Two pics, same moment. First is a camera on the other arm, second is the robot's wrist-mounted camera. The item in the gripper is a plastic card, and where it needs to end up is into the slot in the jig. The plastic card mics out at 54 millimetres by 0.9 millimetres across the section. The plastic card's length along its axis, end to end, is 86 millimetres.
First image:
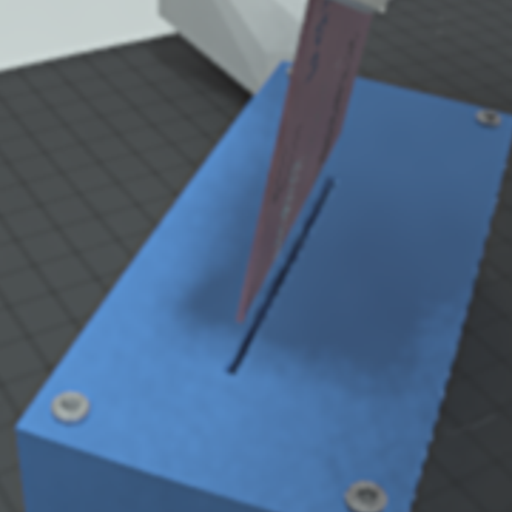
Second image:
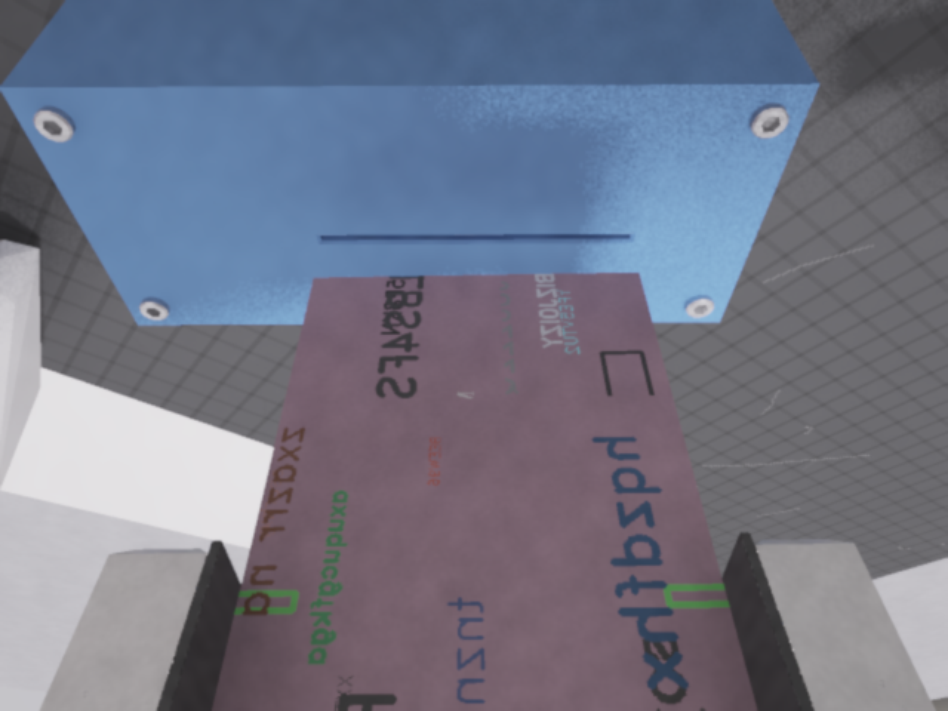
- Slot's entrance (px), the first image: (288, 262)
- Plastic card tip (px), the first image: (294, 215)
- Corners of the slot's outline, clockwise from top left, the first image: (328, 180), (334, 181), (237, 367), (229, 365)
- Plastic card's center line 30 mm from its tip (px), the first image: (337, 45)
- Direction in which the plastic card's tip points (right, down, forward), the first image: [-0.20, 0.75, 0.63]
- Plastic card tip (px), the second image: (476, 276)
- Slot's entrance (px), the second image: (475, 239)
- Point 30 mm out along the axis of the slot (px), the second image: (477, 377)
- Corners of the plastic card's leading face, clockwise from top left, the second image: (322, 276), (630, 271), (629, 275), (323, 280)
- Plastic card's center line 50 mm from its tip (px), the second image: (480, 552)
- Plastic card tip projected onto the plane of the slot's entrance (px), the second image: (475, 238)
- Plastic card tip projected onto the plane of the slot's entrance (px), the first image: (289, 262)

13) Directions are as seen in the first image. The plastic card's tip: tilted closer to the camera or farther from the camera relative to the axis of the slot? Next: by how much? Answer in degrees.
Farther, 1°

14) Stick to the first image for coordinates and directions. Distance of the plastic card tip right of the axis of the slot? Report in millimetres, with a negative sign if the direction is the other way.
0

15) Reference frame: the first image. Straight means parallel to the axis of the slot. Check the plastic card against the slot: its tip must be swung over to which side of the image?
Right
